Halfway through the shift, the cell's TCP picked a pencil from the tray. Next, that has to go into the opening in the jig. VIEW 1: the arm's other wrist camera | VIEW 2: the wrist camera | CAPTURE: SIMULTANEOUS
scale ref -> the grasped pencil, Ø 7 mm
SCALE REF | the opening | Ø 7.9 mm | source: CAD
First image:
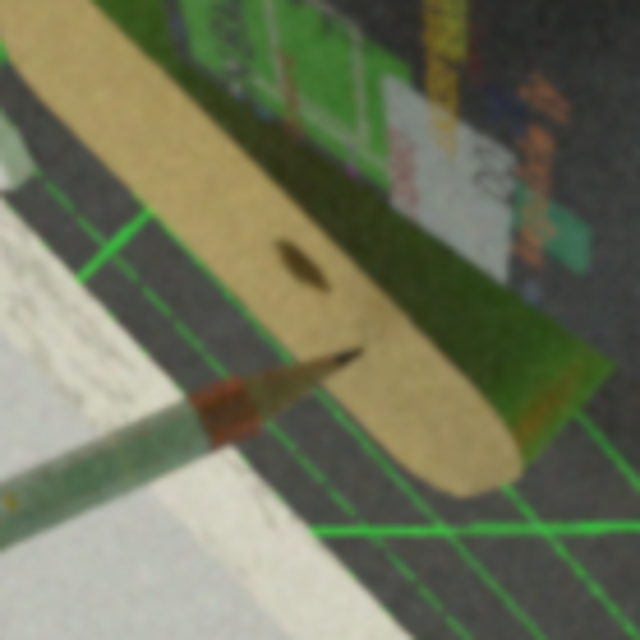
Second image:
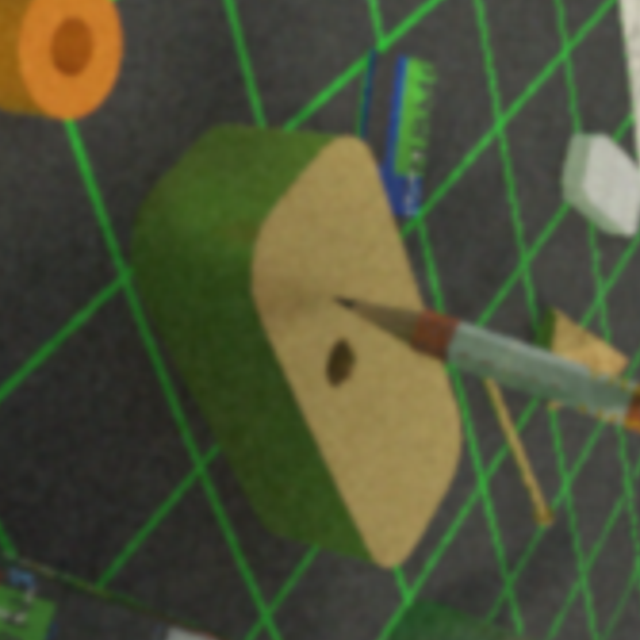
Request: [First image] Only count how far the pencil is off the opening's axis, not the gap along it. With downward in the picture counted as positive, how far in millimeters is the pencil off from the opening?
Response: +11.3 mm

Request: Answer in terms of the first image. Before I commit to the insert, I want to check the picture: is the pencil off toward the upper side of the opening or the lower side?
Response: It's off toward the lower side in the picture.

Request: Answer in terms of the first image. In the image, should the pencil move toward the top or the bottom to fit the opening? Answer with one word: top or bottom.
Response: top

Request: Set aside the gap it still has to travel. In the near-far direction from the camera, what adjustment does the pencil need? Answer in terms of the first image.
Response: Move it nearer the camera.

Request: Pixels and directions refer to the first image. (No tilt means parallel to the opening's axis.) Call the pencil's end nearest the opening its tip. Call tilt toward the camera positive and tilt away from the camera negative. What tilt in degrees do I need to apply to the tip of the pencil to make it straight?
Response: -4°

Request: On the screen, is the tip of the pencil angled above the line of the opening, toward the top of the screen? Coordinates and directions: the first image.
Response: No

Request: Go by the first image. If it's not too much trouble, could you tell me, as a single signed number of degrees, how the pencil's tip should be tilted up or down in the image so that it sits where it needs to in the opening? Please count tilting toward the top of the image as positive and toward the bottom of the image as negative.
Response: +20°

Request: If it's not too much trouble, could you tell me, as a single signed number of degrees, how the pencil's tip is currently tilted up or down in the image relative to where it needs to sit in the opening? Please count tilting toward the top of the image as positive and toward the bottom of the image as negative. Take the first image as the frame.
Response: -20°
